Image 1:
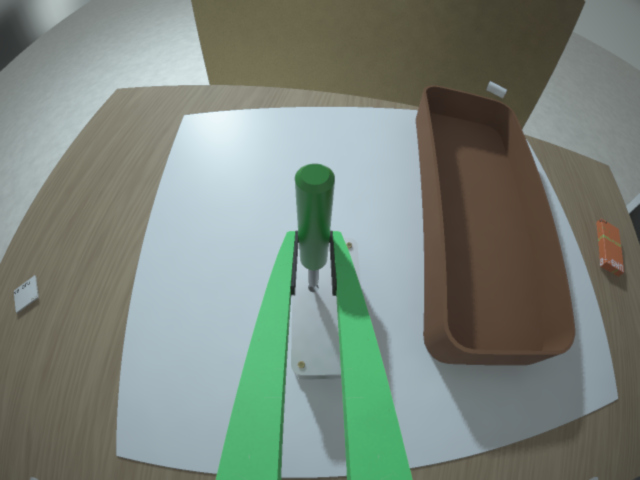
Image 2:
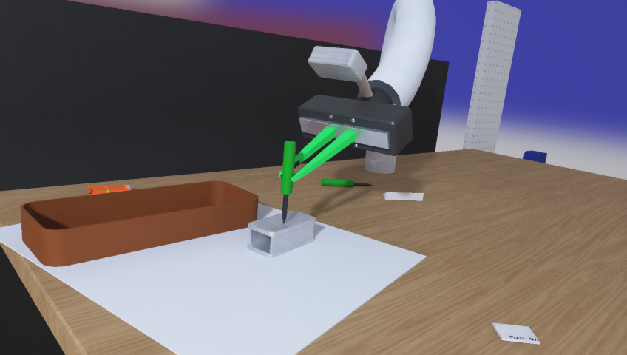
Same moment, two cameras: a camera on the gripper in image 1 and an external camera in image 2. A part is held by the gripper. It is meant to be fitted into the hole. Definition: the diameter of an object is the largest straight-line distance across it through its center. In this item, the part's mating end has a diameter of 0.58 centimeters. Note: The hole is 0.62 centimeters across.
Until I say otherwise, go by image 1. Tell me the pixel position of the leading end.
(313, 287)
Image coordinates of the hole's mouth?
(313, 287)
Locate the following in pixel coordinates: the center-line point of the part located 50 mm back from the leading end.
(313, 245)
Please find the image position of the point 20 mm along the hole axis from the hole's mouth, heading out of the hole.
(313, 273)
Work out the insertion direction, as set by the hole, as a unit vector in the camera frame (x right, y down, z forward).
[-0.02, 0.50, 0.87]
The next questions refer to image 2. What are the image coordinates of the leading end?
(283, 223)
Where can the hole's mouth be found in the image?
(283, 223)
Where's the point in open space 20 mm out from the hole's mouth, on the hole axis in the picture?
(285, 207)
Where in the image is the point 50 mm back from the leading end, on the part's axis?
(287, 181)
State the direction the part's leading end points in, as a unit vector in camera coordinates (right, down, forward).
[-0.09, 0.97, 0.22]
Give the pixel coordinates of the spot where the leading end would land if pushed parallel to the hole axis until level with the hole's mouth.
(283, 223)
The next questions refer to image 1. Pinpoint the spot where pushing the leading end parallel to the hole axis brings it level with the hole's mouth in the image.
(313, 287)
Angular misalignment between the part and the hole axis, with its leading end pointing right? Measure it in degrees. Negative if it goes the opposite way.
0
